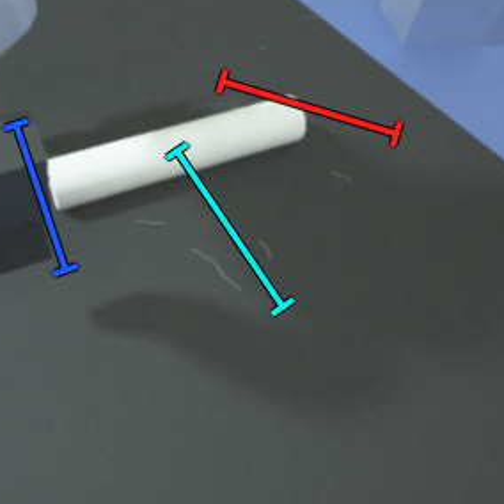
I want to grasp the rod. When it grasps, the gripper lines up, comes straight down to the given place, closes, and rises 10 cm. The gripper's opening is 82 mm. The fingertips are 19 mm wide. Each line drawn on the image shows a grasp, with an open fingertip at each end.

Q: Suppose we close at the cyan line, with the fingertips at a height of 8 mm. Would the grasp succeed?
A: No
